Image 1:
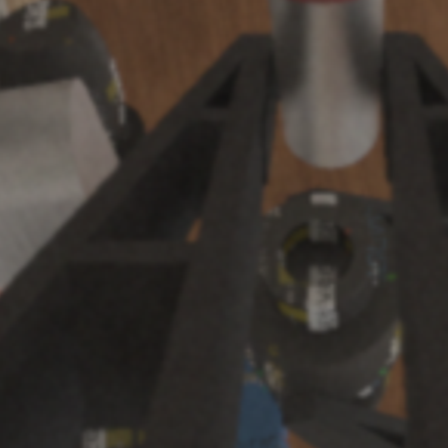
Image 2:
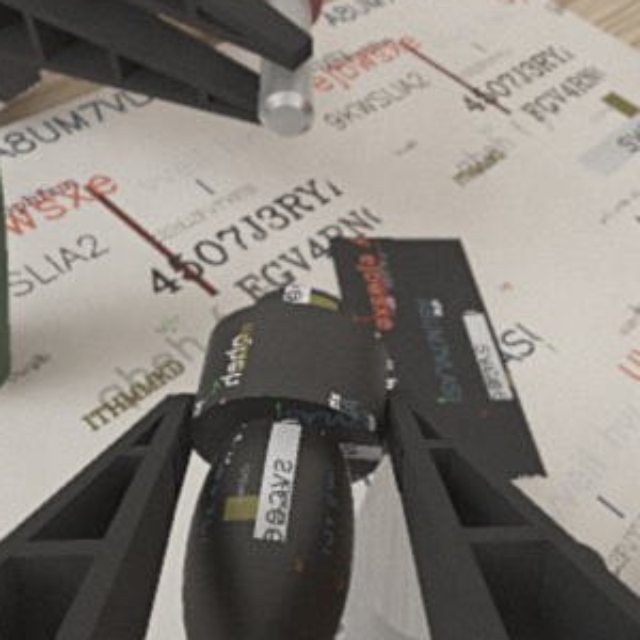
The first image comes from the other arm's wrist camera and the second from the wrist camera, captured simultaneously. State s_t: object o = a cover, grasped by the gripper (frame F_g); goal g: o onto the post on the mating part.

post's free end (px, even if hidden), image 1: (330, 129)
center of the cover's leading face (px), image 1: (316, 252)
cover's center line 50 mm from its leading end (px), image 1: (327, 361)
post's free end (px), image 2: (287, 121)
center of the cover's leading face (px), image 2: (303, 320)
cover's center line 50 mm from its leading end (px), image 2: (270, 556)
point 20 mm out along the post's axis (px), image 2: (287, 180)
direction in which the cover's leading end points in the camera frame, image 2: [0.07, -0.81, 0.57]
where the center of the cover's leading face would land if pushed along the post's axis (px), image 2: (299, 132)
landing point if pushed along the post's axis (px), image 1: (306, 111)
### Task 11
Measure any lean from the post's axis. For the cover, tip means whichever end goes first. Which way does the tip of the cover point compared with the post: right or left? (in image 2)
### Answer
Right
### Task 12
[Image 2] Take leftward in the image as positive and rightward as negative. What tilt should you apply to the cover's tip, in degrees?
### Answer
7°
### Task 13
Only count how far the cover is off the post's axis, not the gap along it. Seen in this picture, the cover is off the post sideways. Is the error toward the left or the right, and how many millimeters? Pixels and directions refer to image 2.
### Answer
Toward the right, 2.9 mm
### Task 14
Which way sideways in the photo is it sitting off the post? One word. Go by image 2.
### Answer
right
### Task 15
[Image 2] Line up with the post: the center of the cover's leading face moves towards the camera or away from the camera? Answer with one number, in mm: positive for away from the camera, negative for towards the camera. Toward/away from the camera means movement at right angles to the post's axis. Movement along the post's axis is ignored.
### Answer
-3.4
